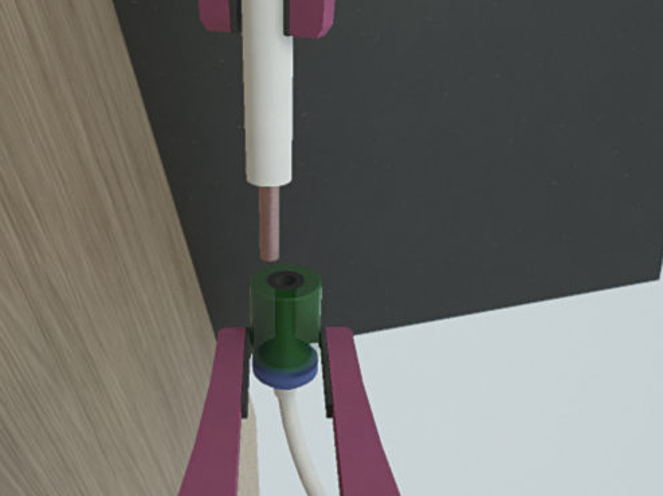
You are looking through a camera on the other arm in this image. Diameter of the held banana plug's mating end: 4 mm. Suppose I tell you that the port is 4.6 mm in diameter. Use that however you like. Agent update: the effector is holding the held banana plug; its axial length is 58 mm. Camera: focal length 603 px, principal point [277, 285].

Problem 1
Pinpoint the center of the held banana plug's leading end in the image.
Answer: [269, 259]
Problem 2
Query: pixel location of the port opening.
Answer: [285, 280]
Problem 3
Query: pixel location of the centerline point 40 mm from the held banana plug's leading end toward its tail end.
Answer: [267, 60]
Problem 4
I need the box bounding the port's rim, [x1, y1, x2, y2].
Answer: [274, 275, 296, 285]
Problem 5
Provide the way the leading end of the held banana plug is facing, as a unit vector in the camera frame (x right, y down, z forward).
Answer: [0.00, 0.86, 0.51]
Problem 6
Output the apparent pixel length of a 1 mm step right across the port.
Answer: 4.7
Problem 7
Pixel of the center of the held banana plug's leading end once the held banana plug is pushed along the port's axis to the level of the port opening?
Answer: [269, 276]
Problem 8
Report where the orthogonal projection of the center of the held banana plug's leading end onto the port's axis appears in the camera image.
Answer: [285, 262]
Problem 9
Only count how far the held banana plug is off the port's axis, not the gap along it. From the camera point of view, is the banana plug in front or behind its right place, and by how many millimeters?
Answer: Behind, 1.5 mm
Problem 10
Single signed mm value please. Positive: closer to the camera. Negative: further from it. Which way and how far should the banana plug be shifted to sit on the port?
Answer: 1.5
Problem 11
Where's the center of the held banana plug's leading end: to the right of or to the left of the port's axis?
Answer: left
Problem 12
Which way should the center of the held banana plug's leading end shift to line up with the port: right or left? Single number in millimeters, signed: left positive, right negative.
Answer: -3.4
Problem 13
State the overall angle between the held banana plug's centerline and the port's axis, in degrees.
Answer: 0°
